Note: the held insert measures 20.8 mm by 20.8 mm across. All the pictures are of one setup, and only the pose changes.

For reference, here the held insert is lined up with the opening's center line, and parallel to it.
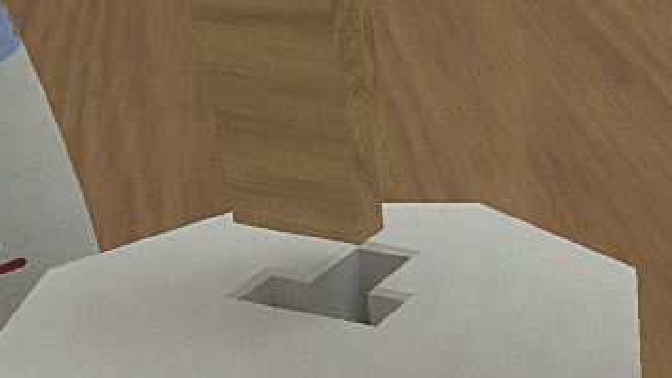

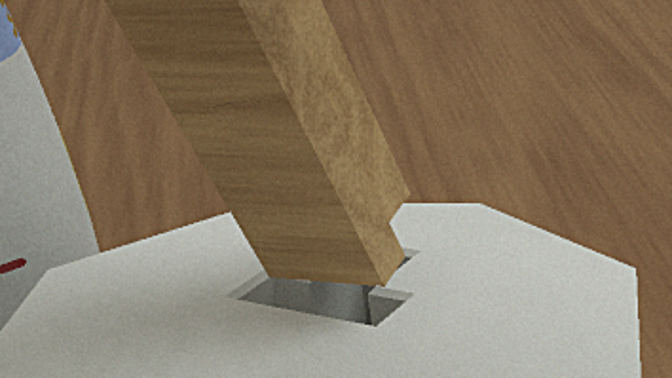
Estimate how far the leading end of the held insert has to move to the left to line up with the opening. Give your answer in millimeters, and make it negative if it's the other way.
2.9

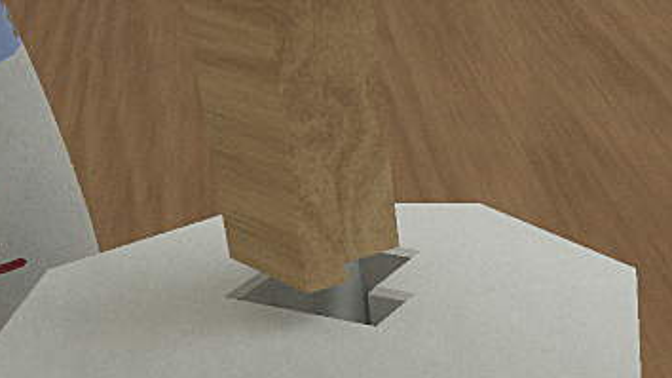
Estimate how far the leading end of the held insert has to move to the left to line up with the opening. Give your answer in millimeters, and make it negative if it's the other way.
-2.0

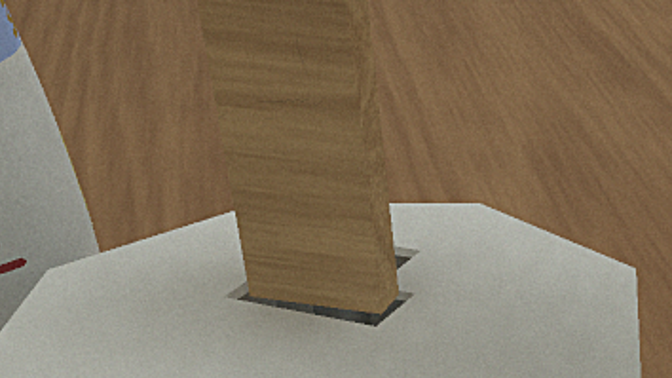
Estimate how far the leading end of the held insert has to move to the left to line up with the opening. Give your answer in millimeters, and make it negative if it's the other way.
0.0

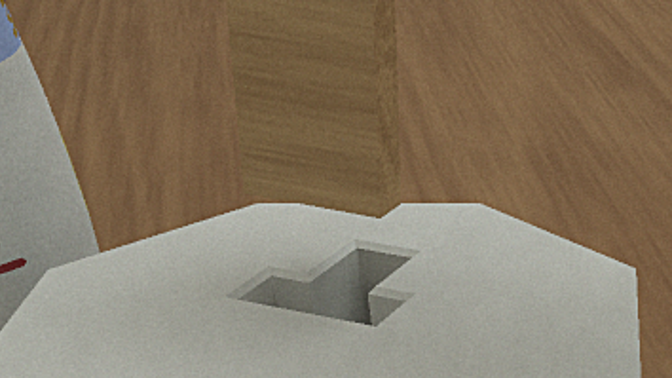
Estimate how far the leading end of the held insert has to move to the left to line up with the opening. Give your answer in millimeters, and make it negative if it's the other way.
2.0

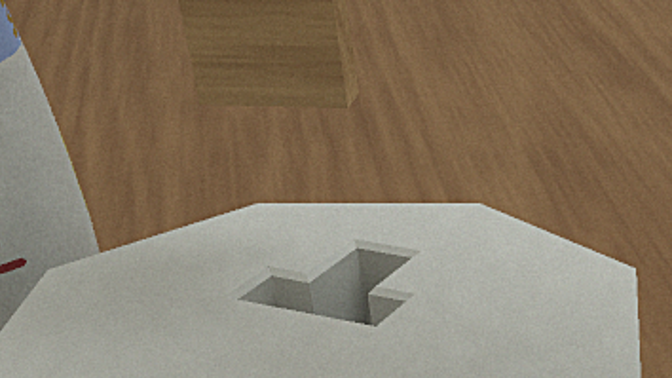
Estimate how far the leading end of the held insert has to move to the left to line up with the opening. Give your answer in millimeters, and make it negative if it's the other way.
-3.3

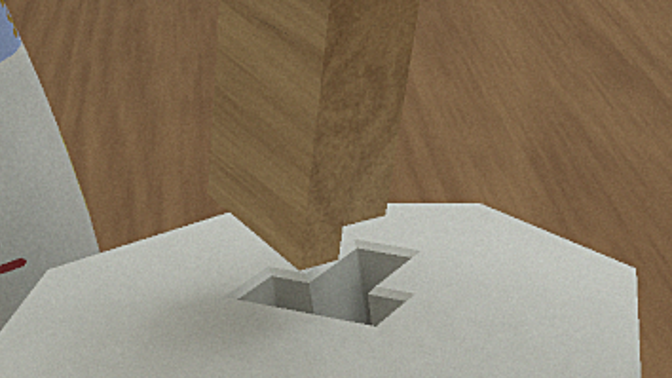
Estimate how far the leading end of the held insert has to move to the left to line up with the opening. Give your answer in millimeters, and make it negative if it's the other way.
-3.3

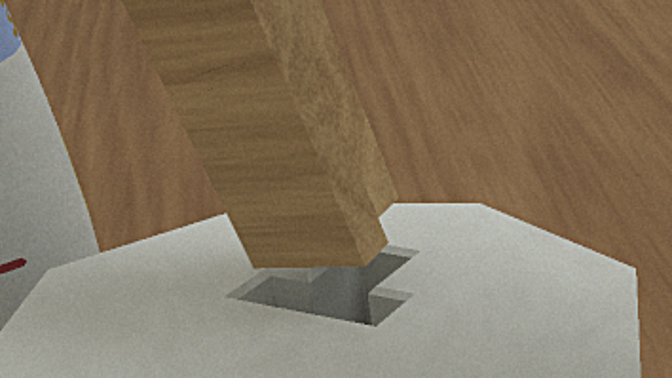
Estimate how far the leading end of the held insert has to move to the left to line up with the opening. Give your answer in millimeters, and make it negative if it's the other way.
1.0
